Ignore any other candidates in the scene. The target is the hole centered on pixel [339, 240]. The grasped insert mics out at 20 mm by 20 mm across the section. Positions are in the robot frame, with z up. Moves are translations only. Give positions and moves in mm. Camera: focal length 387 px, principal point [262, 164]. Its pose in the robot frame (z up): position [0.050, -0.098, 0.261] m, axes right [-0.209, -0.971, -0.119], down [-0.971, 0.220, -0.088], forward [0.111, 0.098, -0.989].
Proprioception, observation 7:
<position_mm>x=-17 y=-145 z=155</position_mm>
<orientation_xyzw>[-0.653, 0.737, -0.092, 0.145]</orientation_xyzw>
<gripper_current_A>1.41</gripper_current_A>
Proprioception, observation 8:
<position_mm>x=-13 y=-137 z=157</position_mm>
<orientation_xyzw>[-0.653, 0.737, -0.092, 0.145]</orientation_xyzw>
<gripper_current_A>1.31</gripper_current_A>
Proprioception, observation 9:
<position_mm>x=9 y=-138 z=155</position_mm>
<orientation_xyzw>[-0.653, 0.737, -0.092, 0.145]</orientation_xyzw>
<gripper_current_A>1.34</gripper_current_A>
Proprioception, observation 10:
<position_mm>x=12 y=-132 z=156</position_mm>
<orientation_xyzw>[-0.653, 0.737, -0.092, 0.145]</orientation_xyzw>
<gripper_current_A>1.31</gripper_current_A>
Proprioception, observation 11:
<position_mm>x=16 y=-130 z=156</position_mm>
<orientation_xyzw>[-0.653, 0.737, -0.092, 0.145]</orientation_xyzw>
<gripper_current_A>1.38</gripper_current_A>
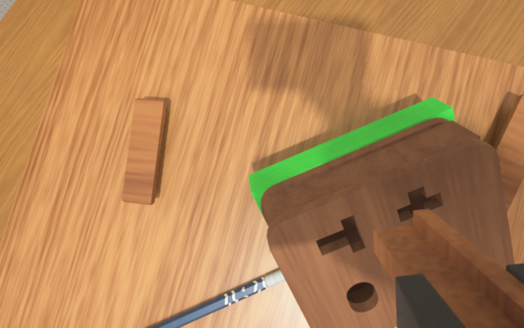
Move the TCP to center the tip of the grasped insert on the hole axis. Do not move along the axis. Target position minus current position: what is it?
x=-22 y=16 z=-12
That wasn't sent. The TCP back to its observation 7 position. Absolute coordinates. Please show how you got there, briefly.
Now at x=16 y=-130 z=156
Move by x=-33 y=-15 z=-1
x: 16 - 33 = -17
y: -130 - 15 = -145
z: 156 - 1 = 155
Answer: x=-17 y=-145 z=155
